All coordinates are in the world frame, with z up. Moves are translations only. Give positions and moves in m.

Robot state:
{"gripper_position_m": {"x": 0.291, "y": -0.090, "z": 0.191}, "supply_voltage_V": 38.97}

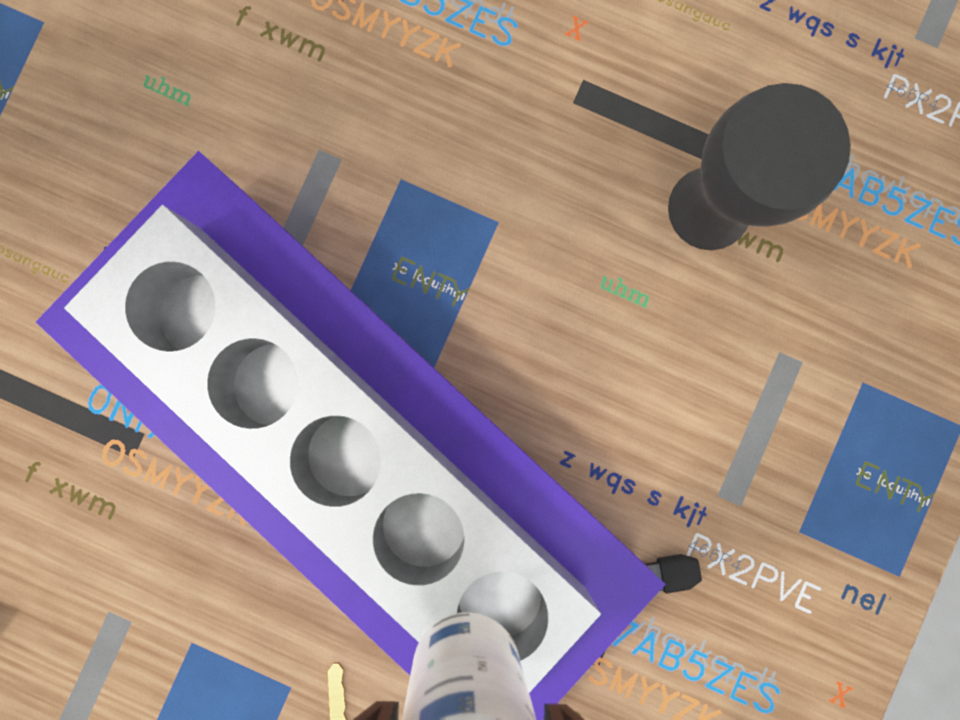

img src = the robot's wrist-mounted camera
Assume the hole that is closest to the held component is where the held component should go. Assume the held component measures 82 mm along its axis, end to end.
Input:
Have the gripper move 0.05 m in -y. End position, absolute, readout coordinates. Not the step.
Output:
{"x": 0.291, "y": -0.140, "z": 0.191}
